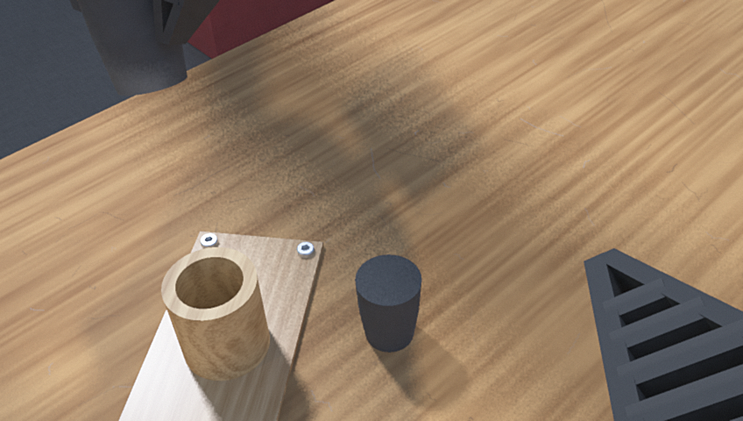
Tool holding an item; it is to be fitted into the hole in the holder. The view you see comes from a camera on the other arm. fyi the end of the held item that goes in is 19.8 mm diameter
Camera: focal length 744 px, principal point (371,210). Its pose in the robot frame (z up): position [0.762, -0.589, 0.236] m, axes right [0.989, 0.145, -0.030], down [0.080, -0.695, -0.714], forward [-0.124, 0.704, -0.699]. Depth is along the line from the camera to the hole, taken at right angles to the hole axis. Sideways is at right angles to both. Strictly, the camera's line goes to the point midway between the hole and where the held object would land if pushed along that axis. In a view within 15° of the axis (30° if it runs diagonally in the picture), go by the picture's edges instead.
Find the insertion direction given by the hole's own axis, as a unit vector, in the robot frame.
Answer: [0.00, 0.00, -1.00]

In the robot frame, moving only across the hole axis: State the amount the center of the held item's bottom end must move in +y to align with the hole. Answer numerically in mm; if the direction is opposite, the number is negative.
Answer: +0.1

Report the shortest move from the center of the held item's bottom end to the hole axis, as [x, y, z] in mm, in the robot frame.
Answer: [0.2, 0.1, 0.0]

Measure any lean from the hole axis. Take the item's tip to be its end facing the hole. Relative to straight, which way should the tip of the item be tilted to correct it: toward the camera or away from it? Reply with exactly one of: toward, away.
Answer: away

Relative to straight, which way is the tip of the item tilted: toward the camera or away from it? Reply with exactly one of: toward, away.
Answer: toward

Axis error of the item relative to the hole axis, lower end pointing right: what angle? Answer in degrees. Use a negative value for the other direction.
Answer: +1

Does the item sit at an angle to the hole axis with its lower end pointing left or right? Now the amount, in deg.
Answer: 1° right
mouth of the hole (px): (209,282)
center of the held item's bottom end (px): (152,84)
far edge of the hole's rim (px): (202,258)
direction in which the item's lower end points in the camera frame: [0.17, 0.89, 0.42]
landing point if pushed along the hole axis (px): (208,282)
